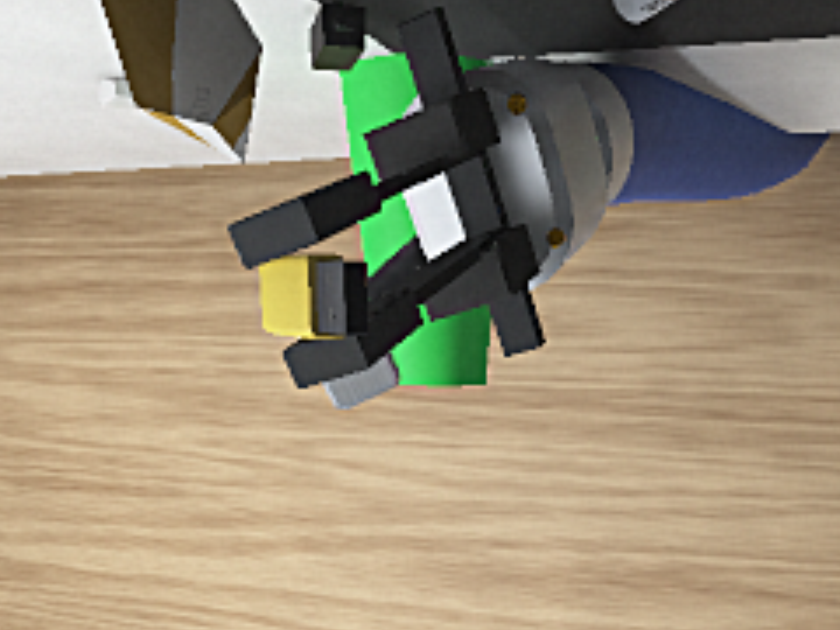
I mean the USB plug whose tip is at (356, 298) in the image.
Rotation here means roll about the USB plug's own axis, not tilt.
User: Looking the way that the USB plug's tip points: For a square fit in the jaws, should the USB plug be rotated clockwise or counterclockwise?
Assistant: clockwise
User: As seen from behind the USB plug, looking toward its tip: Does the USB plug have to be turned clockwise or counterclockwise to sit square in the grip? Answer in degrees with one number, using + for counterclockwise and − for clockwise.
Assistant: -21.9
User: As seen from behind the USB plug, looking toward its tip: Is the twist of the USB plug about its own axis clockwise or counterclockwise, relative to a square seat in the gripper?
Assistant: counterclockwise
